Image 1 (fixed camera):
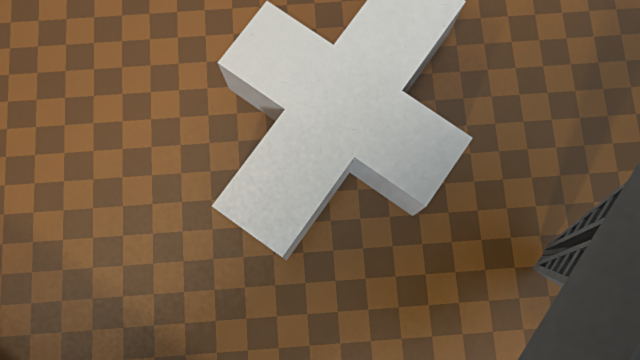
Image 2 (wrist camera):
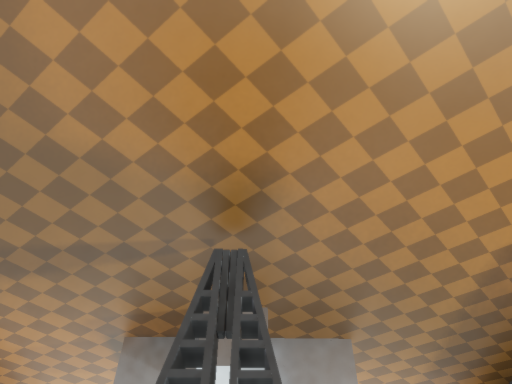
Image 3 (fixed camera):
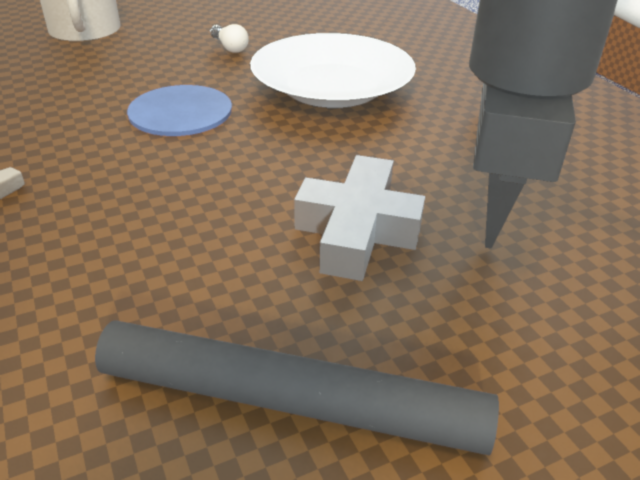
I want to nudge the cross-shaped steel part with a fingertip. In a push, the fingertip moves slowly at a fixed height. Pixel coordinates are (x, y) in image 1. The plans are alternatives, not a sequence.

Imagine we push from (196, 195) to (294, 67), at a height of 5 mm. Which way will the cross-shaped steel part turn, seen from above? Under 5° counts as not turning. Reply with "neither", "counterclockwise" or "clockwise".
clockwise

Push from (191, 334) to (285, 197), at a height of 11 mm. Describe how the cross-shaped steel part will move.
It slides along with almost no turn.

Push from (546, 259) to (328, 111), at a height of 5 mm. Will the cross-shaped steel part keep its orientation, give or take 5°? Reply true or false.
true

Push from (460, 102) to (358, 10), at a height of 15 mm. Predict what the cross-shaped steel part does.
It slides, and turns counterclockwise by about 30° (seen from above).
